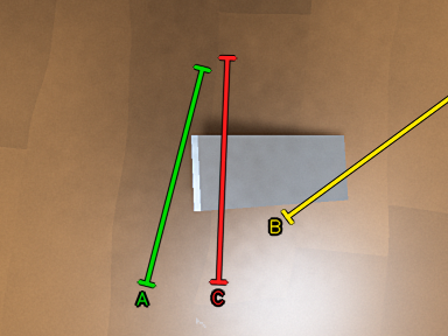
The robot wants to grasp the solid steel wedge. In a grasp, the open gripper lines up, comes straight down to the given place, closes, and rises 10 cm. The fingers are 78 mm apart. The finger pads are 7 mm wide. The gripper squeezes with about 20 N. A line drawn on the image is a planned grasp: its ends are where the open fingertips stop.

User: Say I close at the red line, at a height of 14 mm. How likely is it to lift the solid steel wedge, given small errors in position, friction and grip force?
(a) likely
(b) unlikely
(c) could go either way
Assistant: a
